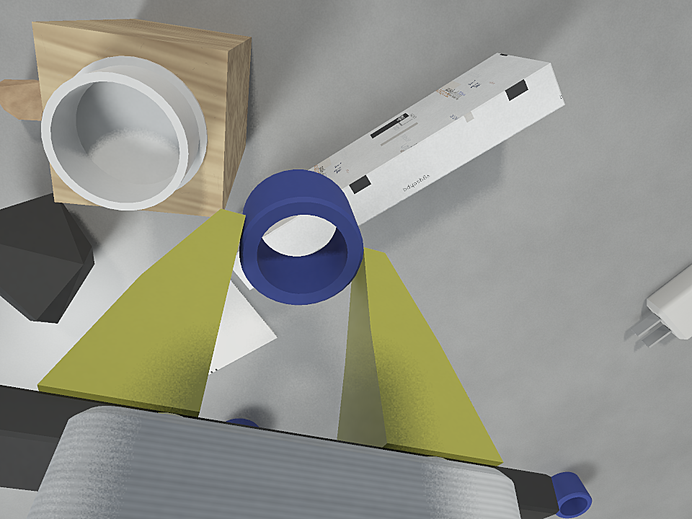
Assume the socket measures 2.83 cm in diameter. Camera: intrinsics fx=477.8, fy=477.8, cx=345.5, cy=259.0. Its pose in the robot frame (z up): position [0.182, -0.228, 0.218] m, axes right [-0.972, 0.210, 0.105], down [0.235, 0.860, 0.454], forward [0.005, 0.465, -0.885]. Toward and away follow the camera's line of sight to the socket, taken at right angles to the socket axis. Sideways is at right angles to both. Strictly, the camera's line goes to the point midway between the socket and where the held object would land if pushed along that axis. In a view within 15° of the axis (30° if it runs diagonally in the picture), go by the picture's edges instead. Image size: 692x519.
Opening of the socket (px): (116, 145)
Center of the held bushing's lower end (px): (297, 221)
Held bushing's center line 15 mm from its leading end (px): (302, 250)
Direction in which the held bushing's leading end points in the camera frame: [-0.15, -0.50, 0.85]
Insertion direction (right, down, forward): [-0.10, -0.45, 0.89]
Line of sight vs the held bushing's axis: 26 deg
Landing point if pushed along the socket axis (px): (297, 214)
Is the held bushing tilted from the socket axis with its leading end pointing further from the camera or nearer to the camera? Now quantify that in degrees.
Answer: Nearer, 1 deg
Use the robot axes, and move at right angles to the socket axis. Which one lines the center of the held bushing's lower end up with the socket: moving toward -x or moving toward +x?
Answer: +x
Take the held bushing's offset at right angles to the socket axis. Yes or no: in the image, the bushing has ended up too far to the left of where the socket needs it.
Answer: No
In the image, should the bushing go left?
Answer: Yes
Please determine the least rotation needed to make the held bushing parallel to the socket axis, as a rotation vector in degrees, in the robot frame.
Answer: [4, 2, 0]
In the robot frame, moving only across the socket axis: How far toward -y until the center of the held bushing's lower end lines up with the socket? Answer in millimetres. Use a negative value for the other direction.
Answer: 27.2
